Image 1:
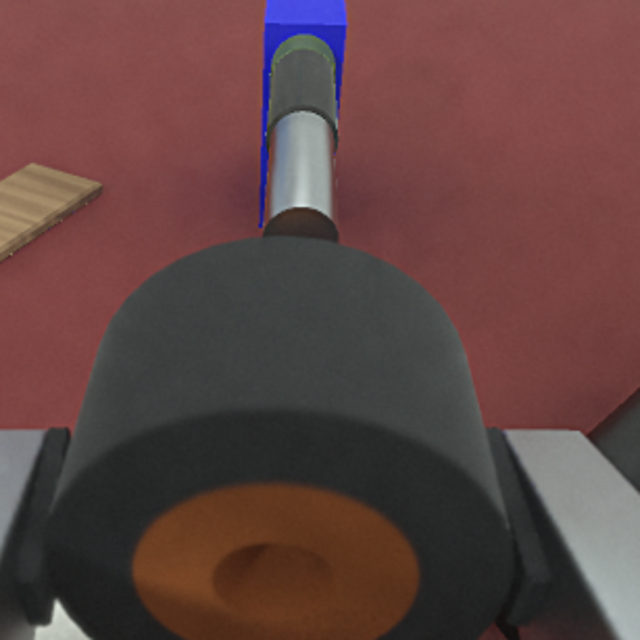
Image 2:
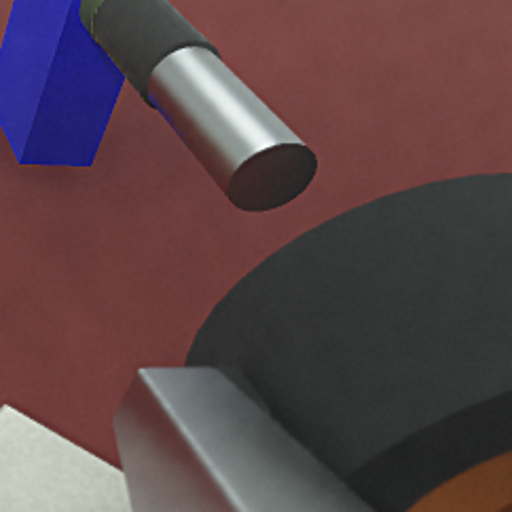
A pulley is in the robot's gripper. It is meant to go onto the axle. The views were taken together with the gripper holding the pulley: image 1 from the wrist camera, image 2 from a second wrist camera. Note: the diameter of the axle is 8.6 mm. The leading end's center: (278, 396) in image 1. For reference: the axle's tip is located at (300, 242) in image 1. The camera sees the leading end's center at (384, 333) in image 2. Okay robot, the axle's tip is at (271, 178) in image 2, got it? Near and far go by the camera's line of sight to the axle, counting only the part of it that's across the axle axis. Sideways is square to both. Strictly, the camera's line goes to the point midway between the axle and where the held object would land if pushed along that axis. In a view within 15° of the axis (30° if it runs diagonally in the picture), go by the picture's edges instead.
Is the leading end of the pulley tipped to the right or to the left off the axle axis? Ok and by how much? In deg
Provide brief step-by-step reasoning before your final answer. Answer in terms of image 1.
Leading end at (278, 396)
20 mm back along its center line: (274, 578)
If it were straight, that would be at (271, 579)
The difference has a component of 3.1 px to the right
At about 14.07 px/mm, that's 3.1 / 14.07 = 0.2 mm
Its back end leans asin(0.2 / 20) = 1° that way, so its leading end points to the left
Answer: left, 1 degree

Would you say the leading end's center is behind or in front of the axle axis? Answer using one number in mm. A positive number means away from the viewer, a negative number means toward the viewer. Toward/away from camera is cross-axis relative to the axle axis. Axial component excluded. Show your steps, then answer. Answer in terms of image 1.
Image 1: leading end at (278, 396), axle at (300, 242)
Image 2: leading end at (384, 333), axle at (271, 178)
Let g be the gap along the axis, d the offset away from image 1's camera, and s the offset to the right in image 1
s ≈ -1.7 mm
In image 1 it looks 13.4 mm out along the axis: 0.5 g + 0.86 d + 0.02 s = 13.4
In image 2 it looks -1.4 mm across the axis (right is positive): -0.77 d + 0.64 s = -1.4
Solving: g = 26.2 mm, d = 0.4 mm
Answer: 0.4

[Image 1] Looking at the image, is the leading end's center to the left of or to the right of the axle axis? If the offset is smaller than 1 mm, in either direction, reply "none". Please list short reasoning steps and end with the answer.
Leading end at (278, 396), axle at (300, 242)
Gap along the axis ≈ 25.9 mm
Pushed straight on, it lands at (285, 245)
Its miss has a component of 15.3 px to the left
Scale that way ≈ 8.97 px/mm
Offset = 15.3 / 8.97 = 1.7 mm
Answer: left

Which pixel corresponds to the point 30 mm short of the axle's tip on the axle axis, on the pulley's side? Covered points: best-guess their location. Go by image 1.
(297, 424)

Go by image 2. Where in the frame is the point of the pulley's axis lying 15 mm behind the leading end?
(500, 463)

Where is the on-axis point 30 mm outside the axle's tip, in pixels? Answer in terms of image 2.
(436, 362)

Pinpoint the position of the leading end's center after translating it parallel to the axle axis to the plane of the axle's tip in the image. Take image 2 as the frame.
(253, 181)
